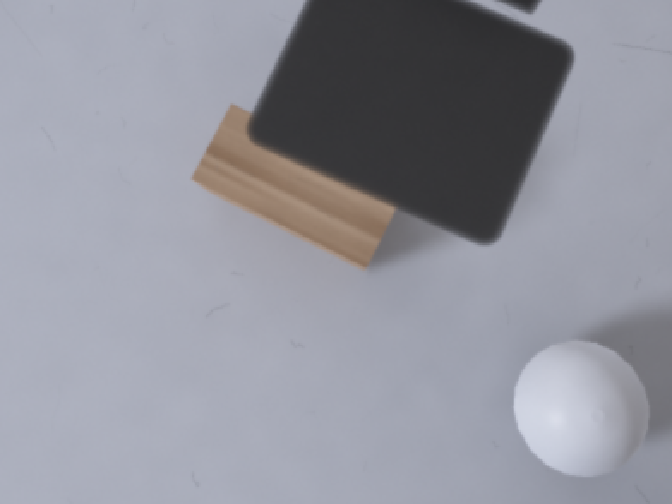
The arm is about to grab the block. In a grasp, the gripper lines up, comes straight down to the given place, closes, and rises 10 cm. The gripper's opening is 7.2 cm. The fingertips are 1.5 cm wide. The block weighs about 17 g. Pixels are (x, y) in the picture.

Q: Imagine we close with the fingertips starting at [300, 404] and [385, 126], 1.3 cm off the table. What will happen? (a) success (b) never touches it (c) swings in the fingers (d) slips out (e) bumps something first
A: a
